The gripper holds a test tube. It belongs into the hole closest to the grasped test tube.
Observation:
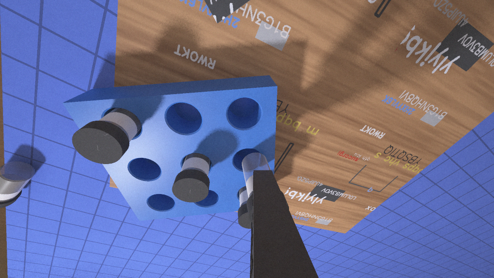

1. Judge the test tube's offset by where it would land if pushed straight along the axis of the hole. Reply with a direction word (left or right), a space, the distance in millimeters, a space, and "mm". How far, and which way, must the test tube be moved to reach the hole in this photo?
left 4.9 mm

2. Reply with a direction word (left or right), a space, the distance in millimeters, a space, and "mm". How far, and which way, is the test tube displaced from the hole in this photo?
right 4.9 mm

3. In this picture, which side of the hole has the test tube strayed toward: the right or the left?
It has strayed toward the right.
